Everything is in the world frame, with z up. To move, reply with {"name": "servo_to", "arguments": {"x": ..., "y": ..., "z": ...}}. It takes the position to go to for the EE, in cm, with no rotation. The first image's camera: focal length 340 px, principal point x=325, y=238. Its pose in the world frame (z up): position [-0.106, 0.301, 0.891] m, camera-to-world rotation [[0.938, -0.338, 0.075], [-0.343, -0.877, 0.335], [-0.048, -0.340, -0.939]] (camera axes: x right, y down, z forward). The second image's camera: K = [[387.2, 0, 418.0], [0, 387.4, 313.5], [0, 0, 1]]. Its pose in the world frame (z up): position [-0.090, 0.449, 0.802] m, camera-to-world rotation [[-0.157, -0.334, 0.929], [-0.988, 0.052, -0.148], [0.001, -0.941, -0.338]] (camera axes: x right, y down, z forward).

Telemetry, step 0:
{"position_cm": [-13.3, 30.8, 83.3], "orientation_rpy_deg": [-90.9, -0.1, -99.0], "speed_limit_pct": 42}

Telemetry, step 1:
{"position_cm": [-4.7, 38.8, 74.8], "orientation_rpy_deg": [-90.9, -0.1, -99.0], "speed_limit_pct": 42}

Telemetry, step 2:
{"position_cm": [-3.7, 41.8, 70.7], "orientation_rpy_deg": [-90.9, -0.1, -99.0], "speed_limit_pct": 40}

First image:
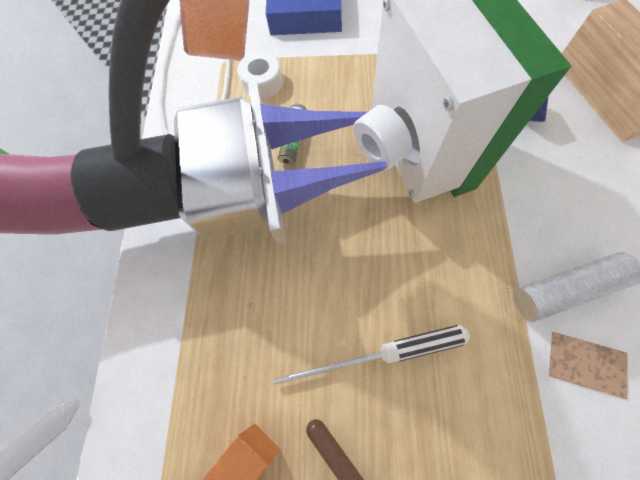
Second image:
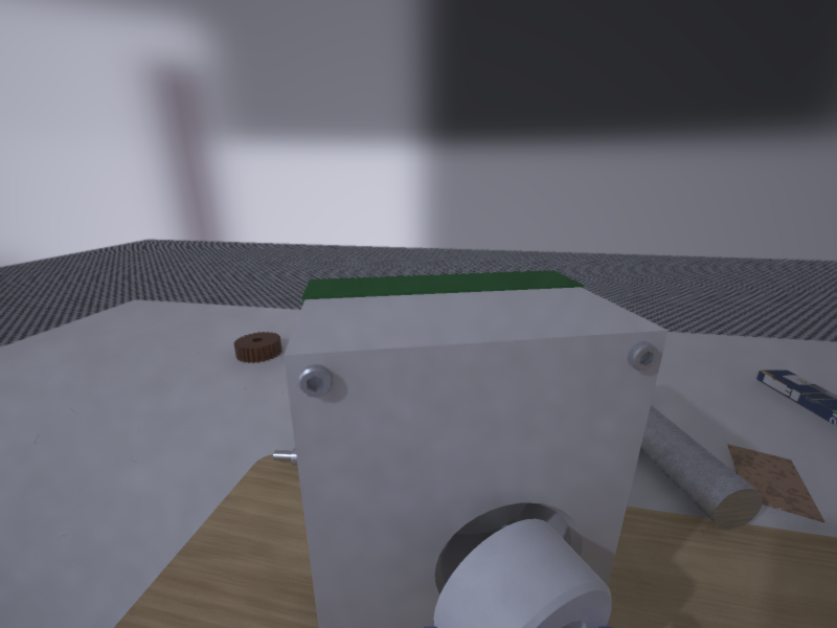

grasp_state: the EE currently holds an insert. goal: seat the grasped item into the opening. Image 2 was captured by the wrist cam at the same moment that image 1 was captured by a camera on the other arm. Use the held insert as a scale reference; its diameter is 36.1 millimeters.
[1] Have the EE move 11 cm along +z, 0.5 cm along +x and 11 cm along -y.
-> {"name": "servo_to", "arguments": {"x": -3.2, "y": 30.8, "z": 81.7}}
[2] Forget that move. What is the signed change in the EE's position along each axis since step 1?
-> [1.0, 3.0, -4.1]
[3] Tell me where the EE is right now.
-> [-3.7, 41.8, 70.7]
